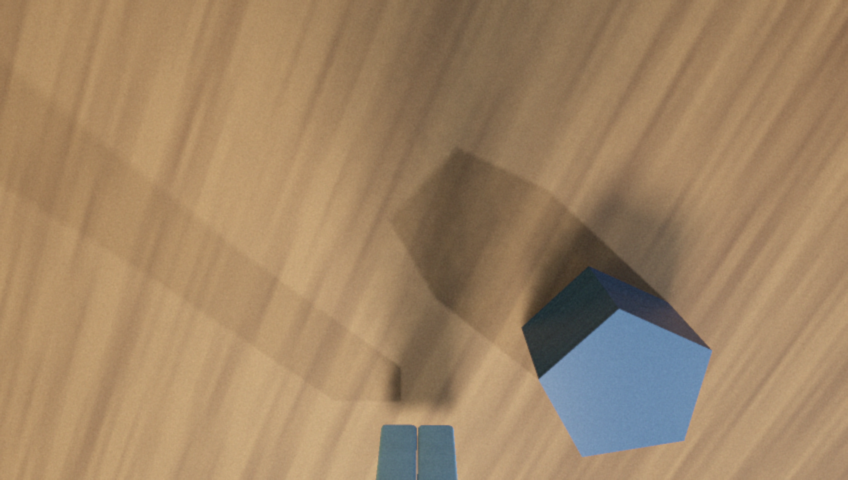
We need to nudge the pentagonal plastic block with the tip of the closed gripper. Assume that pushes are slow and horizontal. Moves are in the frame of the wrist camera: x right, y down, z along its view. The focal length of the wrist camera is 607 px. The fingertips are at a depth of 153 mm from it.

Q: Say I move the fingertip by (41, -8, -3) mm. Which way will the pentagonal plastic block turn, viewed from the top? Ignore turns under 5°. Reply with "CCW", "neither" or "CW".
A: CCW

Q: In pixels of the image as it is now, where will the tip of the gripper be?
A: (584, 411)

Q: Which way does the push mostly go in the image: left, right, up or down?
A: right

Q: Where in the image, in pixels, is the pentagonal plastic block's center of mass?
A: (610, 360)
